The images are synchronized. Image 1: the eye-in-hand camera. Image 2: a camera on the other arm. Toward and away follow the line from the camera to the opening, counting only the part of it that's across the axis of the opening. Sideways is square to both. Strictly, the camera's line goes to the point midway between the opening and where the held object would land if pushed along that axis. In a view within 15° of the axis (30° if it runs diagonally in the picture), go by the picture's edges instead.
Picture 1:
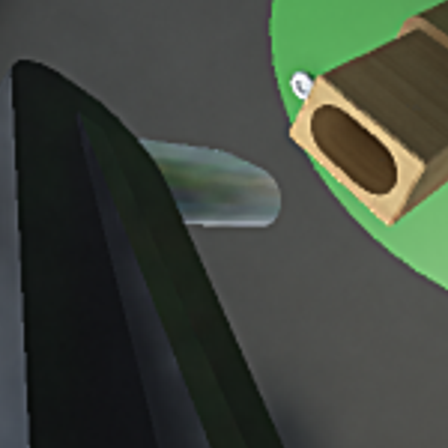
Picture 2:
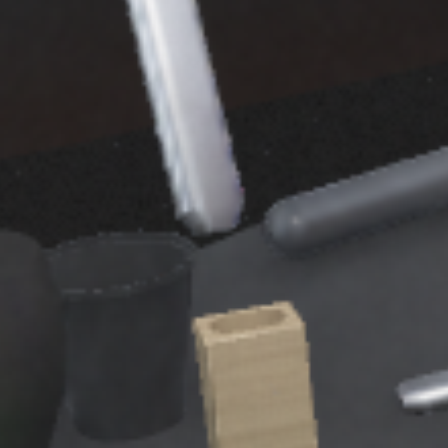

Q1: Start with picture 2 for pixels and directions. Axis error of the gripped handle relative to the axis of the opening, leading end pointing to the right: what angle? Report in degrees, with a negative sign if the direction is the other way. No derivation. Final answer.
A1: 7
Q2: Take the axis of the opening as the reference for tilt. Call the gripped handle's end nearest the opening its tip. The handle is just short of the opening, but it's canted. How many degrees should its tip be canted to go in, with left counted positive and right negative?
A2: +7°
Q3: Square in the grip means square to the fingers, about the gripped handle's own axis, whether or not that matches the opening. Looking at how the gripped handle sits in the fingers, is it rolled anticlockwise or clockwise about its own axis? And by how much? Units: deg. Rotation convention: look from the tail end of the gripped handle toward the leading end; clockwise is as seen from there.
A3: anticlockwise, 23°
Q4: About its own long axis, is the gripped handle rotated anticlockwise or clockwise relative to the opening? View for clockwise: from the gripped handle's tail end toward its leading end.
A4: anticlockwise
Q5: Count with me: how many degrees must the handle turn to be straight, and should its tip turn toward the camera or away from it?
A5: 22 degrees, away from the camera.
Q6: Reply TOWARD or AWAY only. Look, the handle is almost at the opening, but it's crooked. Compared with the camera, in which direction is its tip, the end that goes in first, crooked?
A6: TOWARD
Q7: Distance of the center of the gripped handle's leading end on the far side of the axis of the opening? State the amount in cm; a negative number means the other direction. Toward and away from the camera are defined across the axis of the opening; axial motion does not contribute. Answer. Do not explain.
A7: -0.52
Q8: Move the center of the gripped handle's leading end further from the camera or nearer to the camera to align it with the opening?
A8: further
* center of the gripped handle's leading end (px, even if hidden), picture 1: [249, 188]
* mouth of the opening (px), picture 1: [352, 148]
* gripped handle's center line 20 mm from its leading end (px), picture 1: [186, 182]
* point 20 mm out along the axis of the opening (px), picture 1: [282, 191]
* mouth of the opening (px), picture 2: [248, 320]
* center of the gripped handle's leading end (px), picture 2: [216, 231]
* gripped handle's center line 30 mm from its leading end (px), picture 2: [174, 58]
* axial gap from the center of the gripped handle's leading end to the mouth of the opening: 1.87 cm
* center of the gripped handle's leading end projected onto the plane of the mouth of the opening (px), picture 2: [228, 334]
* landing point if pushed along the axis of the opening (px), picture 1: [315, 149]
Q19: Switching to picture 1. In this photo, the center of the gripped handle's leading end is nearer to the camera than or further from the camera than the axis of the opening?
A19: further
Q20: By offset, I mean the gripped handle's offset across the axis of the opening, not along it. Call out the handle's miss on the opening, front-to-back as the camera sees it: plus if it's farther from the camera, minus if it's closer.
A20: +5.9 mm
